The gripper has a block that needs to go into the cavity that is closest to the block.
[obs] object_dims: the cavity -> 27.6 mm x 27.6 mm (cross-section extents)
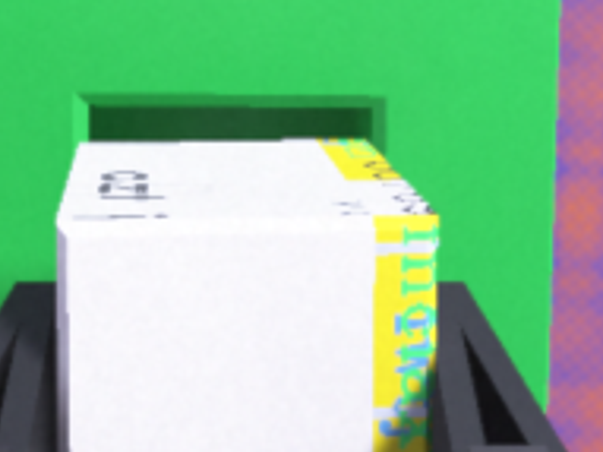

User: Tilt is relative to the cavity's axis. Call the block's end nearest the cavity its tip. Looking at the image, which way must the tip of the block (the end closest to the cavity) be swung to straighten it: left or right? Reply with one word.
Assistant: right

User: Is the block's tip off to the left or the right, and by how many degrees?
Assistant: The left, 4°

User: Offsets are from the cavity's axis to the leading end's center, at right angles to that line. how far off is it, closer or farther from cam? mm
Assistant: closer, 1.8 mm
